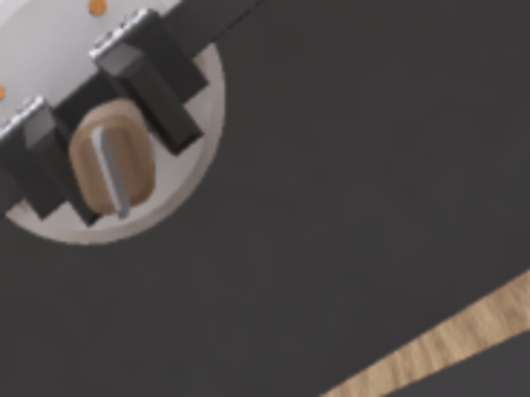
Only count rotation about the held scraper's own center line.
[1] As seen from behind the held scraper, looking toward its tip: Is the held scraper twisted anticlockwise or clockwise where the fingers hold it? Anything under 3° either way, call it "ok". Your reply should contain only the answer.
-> Anticlockwise
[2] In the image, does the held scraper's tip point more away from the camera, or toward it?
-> Toward
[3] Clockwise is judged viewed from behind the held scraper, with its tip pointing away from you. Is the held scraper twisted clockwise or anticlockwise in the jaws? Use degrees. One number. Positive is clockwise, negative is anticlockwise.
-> -18.5
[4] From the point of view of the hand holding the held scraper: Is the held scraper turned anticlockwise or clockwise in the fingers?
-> Anticlockwise
